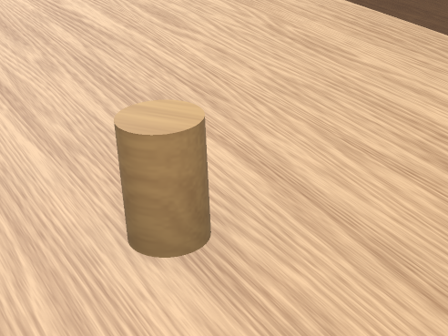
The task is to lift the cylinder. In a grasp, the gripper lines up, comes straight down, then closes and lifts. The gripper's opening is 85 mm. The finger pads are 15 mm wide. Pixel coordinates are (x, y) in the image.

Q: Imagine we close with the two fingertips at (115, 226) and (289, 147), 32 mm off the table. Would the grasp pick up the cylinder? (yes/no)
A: no
